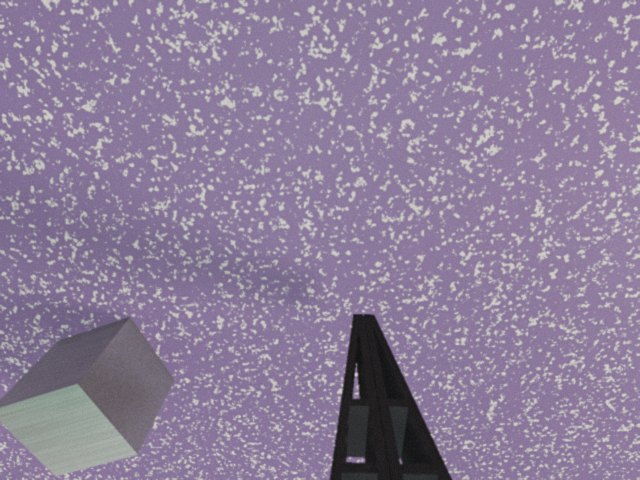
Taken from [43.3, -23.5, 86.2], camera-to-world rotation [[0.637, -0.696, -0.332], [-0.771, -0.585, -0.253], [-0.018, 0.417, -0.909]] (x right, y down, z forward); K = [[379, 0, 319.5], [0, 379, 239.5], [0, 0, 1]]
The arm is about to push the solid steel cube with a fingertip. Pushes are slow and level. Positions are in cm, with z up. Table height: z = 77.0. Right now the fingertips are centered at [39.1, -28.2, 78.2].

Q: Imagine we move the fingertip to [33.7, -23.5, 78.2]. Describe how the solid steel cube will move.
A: It slides, and turns counterclockwise by about 15° (seen from above).
